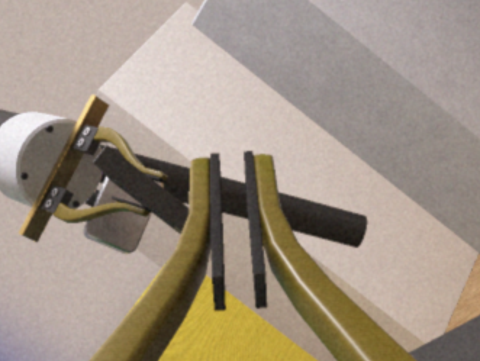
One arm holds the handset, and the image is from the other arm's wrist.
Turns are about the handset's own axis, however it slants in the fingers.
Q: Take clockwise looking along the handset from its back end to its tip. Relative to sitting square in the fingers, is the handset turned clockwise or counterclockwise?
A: counterclockwise
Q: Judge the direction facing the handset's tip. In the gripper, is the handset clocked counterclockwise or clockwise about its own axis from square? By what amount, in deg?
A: 12 degrees clockwise
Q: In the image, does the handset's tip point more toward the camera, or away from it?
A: toward
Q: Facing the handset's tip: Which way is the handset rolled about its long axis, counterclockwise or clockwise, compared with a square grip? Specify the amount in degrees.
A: 12 degrees clockwise
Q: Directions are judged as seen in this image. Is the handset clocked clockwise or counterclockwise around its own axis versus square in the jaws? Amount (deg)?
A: 12 degrees clockwise
